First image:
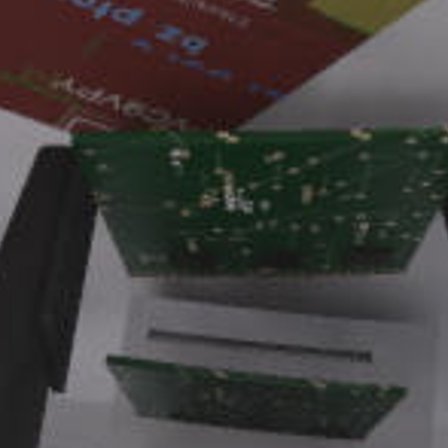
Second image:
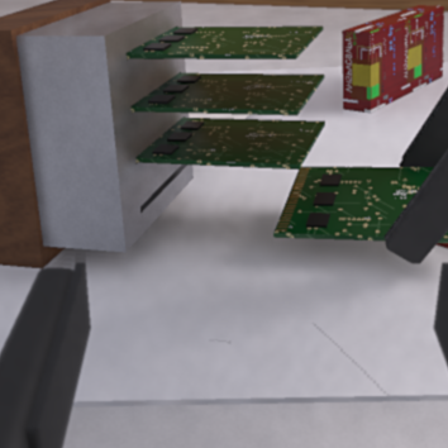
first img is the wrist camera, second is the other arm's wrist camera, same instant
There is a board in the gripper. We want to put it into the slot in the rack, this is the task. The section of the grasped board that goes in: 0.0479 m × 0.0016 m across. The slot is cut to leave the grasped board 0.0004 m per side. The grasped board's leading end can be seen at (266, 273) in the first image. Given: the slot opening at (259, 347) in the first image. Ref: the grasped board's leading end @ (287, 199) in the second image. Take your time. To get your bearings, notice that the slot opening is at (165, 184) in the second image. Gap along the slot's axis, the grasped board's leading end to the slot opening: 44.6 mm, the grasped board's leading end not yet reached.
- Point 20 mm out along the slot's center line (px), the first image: (262, 325)
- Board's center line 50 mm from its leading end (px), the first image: (273, 168)
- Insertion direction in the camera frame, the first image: [0.01, 0.57, 0.82]
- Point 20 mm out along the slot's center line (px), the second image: (218, 186)
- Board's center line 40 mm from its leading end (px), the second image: (405, 201)
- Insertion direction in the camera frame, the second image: [-0.96, -0.03, 0.28]
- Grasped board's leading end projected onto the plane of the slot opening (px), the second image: (166, 192)
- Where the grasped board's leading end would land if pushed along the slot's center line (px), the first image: (260, 332)
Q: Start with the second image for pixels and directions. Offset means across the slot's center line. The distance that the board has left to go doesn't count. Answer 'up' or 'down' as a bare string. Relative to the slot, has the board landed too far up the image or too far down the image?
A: down
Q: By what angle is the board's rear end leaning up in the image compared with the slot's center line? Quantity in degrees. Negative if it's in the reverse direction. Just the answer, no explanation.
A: 2
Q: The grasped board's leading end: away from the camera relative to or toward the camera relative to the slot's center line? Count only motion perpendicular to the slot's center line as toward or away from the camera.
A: Away
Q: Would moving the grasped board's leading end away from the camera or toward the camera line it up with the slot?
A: Toward
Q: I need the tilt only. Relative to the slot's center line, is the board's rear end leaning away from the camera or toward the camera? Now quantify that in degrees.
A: 0°
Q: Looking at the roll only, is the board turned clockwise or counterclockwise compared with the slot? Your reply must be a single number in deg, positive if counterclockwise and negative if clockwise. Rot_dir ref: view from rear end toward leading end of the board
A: 7
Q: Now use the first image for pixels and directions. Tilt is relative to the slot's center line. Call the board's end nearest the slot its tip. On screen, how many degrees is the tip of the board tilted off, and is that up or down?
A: 2°, up
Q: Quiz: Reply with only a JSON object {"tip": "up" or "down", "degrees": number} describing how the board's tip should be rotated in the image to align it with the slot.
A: {"tip": "down", "degrees": 2}
